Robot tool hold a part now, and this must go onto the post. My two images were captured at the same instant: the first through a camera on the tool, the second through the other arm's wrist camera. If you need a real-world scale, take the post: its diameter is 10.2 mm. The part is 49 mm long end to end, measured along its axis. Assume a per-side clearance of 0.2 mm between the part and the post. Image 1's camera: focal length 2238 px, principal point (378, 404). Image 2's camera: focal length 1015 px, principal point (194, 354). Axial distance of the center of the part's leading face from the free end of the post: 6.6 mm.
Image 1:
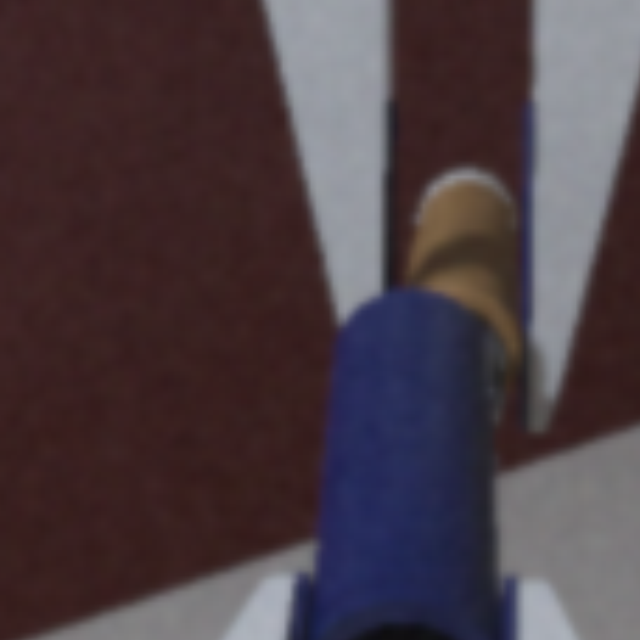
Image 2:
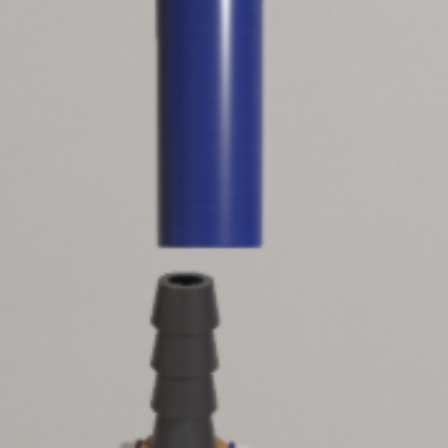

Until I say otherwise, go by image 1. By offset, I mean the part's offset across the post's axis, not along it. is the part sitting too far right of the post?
no
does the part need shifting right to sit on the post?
yes
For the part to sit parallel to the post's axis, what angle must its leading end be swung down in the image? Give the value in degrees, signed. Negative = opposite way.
+16
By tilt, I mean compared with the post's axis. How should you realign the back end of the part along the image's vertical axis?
Tilt it up
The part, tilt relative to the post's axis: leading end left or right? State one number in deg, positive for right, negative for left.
-1
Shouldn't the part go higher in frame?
No
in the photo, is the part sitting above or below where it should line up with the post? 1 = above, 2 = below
1
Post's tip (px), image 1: (450, 409)
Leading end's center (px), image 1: (412, 357)
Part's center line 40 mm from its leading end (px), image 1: (406, 609)
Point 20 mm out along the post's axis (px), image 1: (446, 462)
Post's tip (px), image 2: (185, 280)
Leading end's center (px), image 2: (209, 248)
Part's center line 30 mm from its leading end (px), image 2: (209, 17)
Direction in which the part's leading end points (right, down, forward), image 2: [0.00, 0.99, 0.10]
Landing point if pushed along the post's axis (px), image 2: (208, 294)
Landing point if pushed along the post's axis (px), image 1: (415, 343)
